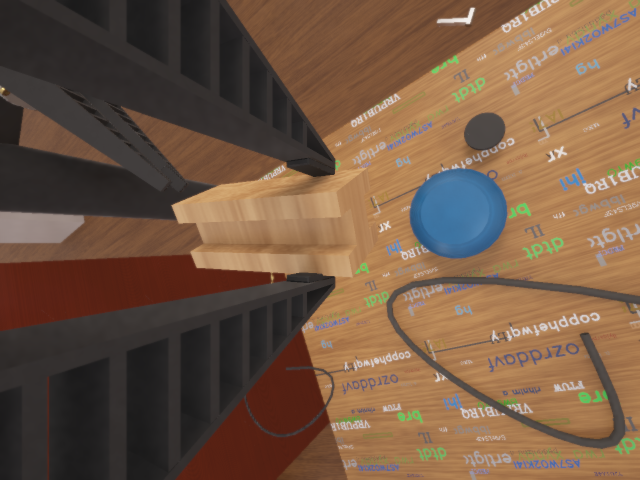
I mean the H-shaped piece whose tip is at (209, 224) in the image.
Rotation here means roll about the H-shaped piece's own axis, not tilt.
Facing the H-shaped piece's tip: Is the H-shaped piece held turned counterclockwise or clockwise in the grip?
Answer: Clockwise
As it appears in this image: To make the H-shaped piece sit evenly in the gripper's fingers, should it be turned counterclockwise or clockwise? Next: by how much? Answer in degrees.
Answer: 25° clockwise
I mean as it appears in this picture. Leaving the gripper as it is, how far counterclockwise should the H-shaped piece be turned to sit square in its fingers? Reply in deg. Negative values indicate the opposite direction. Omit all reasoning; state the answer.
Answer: -25
